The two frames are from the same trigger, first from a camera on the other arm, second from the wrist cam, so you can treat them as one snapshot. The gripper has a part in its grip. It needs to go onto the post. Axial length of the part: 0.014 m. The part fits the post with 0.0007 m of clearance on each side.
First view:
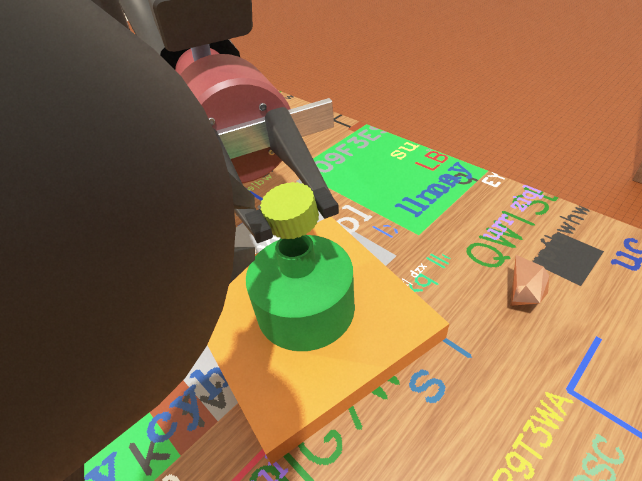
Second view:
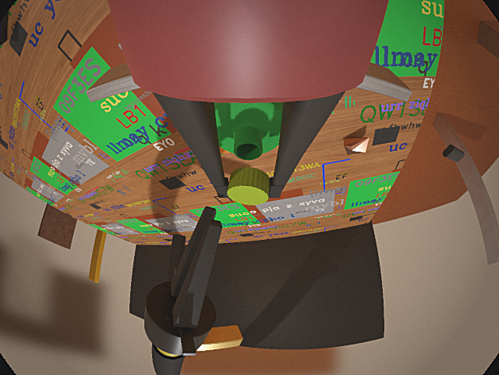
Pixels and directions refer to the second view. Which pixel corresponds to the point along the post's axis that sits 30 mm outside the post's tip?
(248, 186)
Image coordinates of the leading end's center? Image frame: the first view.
(293, 219)
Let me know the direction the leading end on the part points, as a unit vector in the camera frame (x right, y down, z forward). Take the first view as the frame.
[0.19, 0.66, 0.73]
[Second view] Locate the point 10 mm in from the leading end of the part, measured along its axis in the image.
(248, 191)
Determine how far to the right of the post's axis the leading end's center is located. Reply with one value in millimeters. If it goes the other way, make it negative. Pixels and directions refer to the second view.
1.4
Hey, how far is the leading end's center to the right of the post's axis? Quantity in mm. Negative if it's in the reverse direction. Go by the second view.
1.4
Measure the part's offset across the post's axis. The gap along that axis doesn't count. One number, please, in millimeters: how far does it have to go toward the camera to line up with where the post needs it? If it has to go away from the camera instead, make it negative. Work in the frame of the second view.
+3.3 mm
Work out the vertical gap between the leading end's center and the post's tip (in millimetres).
21.6 mm
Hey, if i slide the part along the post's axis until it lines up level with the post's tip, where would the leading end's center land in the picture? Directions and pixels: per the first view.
(298, 248)
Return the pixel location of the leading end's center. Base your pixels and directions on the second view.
(250, 178)
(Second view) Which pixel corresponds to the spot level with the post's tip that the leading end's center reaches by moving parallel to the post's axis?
(250, 154)
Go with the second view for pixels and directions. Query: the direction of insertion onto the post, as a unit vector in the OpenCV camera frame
[0.00, -0.87, 0.50]
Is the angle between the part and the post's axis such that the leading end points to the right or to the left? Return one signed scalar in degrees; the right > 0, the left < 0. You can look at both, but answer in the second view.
7
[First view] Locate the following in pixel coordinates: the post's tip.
(294, 245)
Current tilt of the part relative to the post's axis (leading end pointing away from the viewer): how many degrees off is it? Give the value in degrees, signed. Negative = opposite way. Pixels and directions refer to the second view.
-1
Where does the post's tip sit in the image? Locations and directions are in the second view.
(248, 151)
